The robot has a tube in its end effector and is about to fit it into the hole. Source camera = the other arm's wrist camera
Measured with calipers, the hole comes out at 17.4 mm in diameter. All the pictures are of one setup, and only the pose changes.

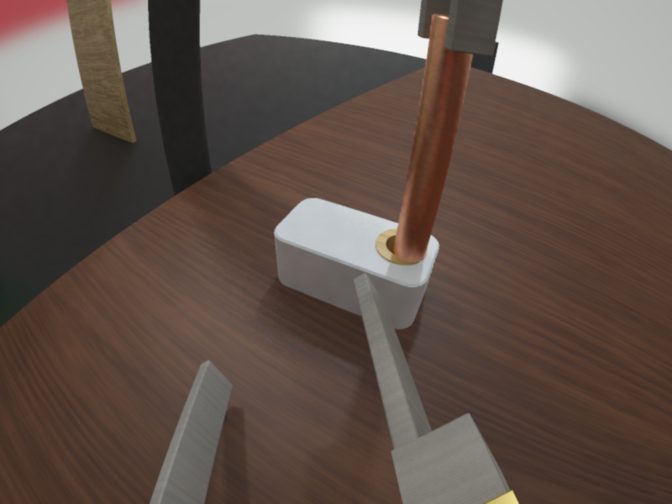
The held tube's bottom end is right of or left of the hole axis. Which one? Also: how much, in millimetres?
4.6 mm right

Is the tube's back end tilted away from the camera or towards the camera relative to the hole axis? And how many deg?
0°

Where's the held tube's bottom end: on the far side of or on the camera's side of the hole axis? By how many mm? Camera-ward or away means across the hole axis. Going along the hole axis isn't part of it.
5.6 mm to the camera's side

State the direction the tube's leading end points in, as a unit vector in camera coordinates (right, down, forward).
[-0.04, 0.73, 0.68]

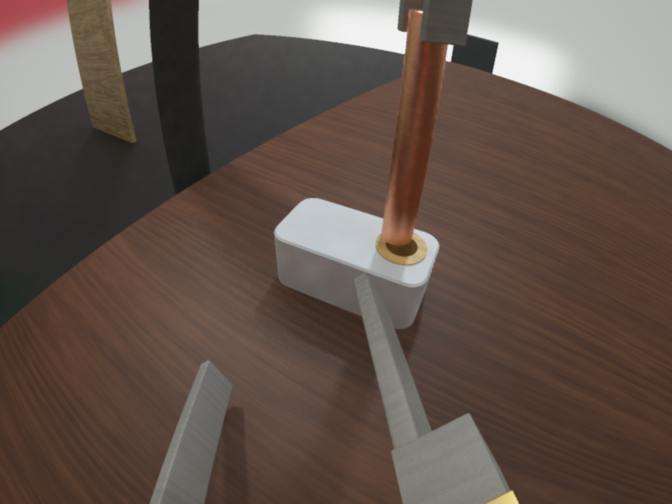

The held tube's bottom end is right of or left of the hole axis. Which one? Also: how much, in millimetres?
3.8 mm left

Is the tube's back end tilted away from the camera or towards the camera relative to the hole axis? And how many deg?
1° away

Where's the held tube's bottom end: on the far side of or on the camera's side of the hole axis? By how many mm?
4.5 mm to the far side

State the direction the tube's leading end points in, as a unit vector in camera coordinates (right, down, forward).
[-0.04, 0.74, 0.67]

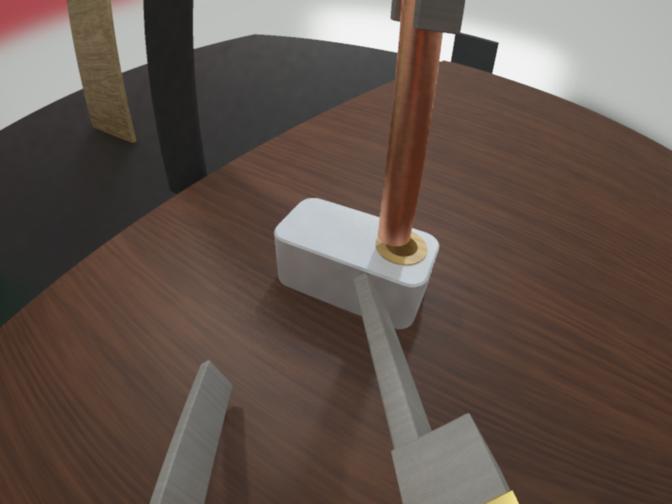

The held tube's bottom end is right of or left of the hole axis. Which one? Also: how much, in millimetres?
5.1 mm left

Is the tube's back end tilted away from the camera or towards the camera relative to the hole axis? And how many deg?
2° away

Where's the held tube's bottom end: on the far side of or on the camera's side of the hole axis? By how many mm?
2.1 mm to the camera's side

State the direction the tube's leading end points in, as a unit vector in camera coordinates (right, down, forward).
[-0.03, 0.76, 0.65]

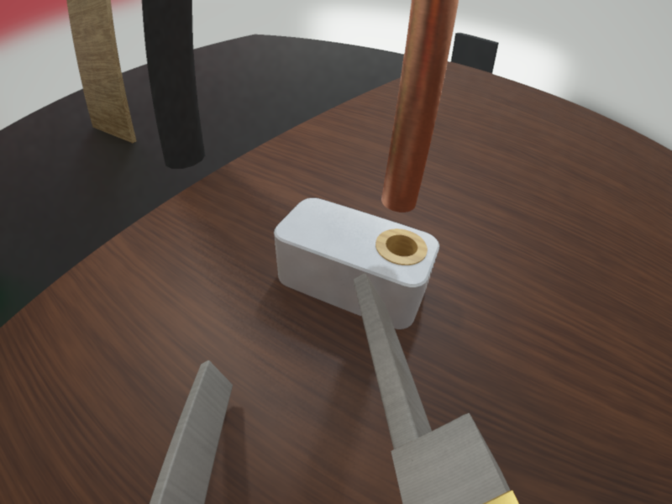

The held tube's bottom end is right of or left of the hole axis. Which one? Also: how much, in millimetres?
5.9 mm left

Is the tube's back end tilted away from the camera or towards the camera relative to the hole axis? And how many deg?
2° towards

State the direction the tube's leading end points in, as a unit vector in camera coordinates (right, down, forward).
[-0.06, 0.70, 0.71]

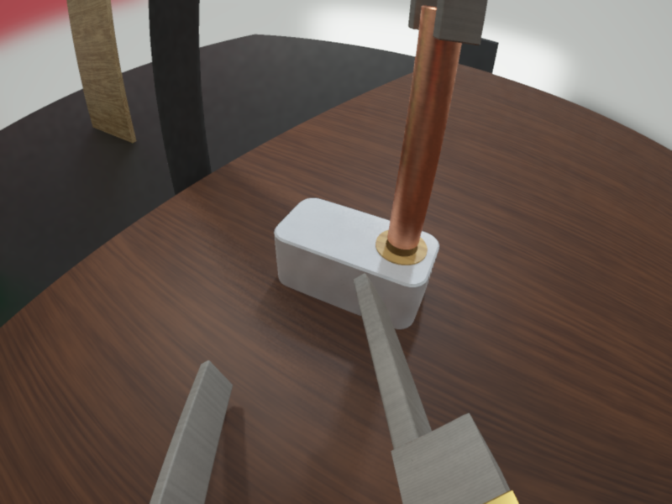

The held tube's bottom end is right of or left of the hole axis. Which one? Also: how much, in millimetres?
0.0 mm

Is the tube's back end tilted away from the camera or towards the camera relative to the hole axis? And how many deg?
0°

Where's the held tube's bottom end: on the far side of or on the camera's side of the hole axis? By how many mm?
0.0 mm

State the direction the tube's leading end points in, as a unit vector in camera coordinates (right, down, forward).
[-0.04, 0.73, 0.68]

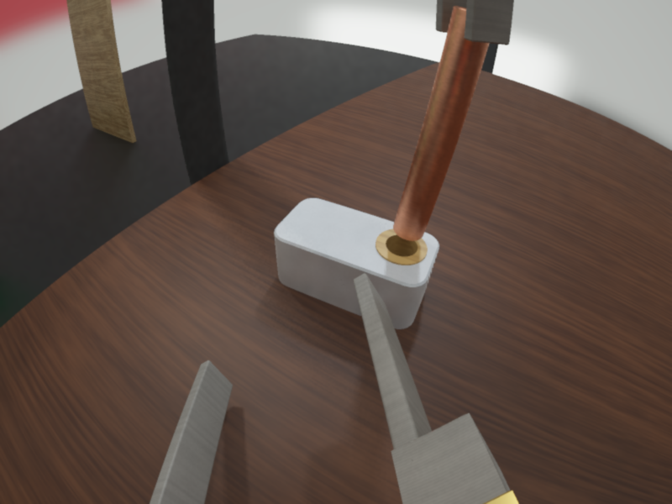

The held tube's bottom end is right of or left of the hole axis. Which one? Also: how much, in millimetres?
1.7 mm right

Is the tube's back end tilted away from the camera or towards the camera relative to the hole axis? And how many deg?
1° towards

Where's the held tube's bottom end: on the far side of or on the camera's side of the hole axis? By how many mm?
5.9 mm to the far side

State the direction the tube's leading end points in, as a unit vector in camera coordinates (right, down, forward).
[-0.13, 0.70, 0.70]

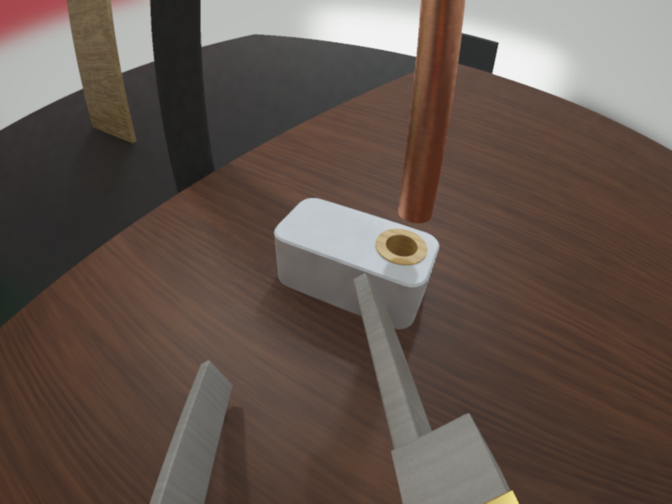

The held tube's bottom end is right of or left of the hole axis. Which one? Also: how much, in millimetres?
3.0 mm right

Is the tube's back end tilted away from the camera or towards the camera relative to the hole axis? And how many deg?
2° away

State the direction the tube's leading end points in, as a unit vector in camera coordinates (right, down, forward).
[-0.02, 0.76, 0.65]

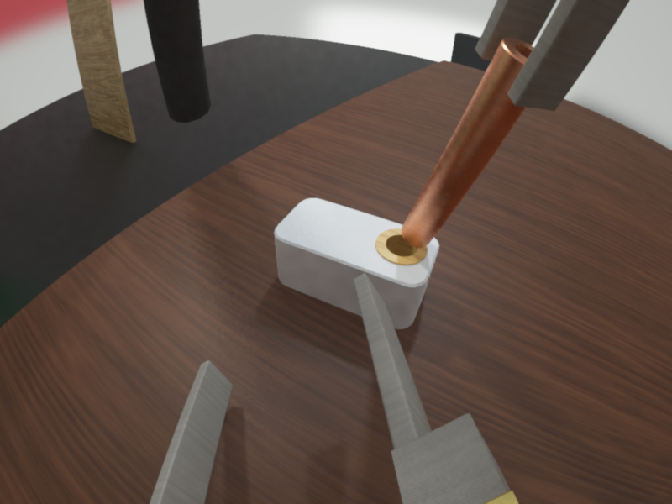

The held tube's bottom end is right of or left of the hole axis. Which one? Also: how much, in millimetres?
6.3 mm right

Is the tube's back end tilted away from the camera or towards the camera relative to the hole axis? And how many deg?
19° towards

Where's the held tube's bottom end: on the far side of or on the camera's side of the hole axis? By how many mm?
4.5 mm to the far side

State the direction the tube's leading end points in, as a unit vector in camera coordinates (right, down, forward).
[-0.12, 0.43, 0.89]
